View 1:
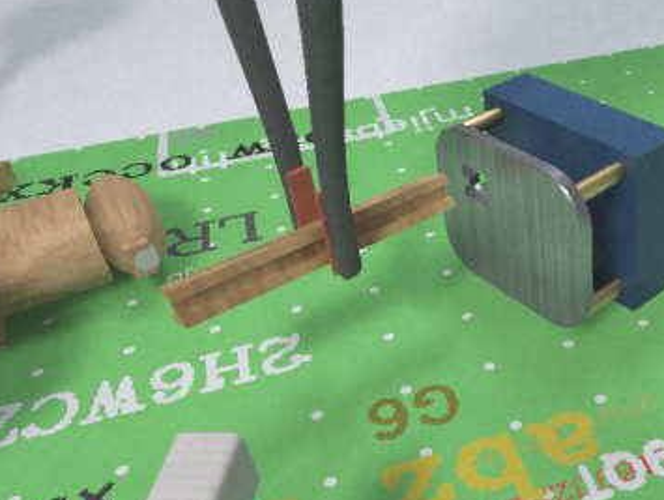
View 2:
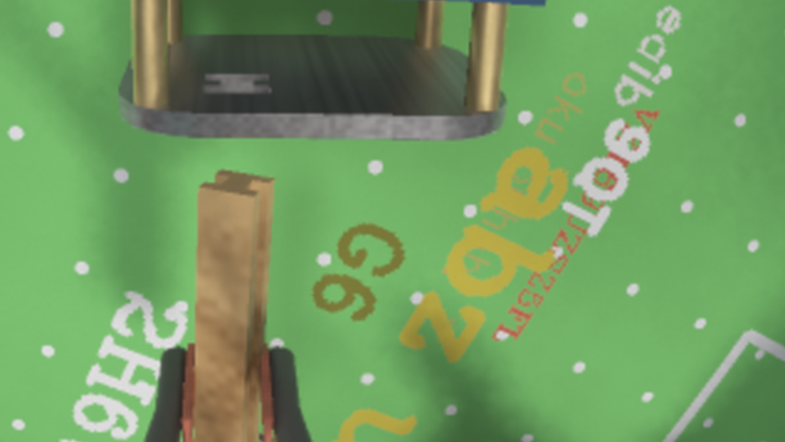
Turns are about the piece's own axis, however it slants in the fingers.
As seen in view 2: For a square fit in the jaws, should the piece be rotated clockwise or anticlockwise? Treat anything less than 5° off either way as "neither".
Anticlockwise

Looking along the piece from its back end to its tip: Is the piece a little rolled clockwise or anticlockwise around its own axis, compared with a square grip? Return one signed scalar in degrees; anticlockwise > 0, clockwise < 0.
22
